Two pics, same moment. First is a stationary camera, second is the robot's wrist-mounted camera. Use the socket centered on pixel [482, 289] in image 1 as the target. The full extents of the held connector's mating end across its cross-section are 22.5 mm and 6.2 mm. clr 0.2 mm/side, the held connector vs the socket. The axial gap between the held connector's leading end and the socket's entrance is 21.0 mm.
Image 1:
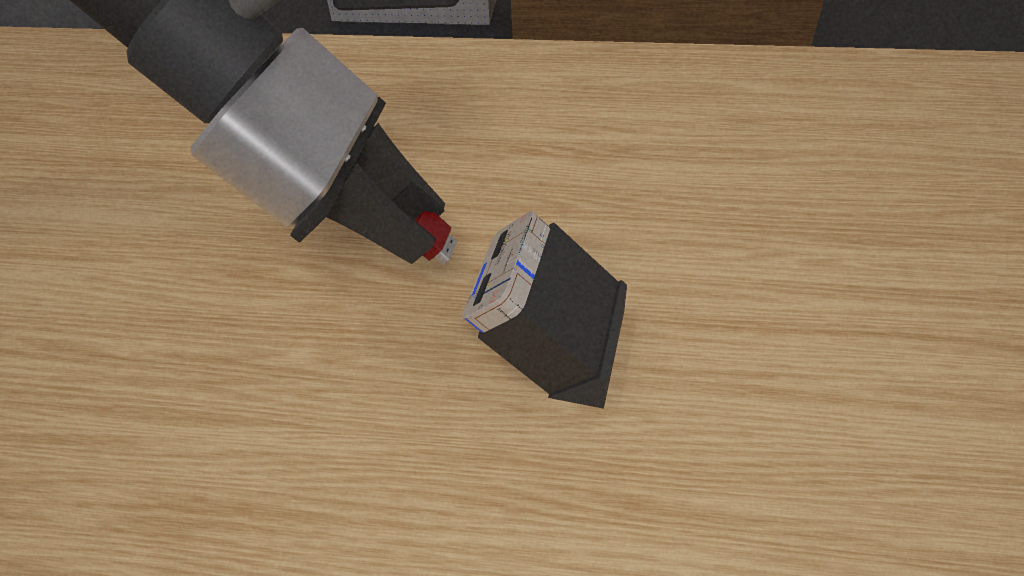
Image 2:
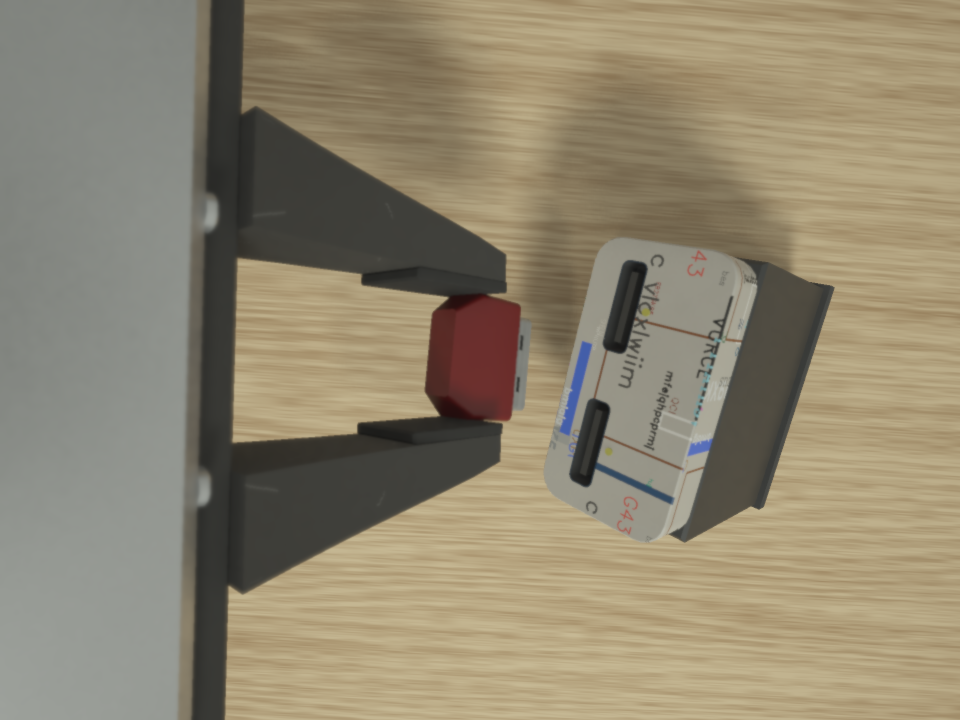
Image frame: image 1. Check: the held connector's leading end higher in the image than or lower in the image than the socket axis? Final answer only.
Higher
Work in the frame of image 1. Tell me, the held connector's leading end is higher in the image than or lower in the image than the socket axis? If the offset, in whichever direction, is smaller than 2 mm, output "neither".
Higher
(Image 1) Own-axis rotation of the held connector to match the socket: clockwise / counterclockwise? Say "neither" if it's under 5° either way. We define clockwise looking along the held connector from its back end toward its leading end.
Clockwise
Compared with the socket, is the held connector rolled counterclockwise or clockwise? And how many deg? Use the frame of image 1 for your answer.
14° counterclockwise
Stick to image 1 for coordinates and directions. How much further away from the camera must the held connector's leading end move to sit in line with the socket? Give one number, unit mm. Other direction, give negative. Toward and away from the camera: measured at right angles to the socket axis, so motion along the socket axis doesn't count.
-21
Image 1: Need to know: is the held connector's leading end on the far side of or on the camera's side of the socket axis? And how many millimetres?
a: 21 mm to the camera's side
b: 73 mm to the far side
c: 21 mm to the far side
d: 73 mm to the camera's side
c
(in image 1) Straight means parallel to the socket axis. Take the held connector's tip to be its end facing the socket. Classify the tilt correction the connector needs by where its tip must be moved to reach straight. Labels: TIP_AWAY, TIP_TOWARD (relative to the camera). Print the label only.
TIP_AWAY
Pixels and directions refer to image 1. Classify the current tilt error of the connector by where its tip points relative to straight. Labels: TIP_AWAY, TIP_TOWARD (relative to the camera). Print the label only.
TIP_TOWARD
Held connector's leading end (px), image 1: [450, 252]
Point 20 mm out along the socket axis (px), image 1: [455, 267]
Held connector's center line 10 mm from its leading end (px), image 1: [437, 241]
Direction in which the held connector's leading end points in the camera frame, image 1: [0.71, 0.64, 0.30]
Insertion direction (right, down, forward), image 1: [0.71, 0.60, 0.38]
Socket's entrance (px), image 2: [589, 442]
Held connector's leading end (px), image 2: [518, 364]
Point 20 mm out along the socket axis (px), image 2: [544, 450]
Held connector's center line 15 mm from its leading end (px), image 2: [476, 358]
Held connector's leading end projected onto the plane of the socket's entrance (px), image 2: [567, 365]
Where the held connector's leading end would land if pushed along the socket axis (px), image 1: [477, 275]
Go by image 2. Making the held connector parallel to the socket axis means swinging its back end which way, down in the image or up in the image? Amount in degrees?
5° down
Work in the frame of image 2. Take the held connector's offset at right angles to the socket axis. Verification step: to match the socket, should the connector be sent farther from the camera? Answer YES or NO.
NO
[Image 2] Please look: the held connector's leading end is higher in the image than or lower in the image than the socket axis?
Higher
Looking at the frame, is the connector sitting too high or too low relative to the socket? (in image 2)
Too high
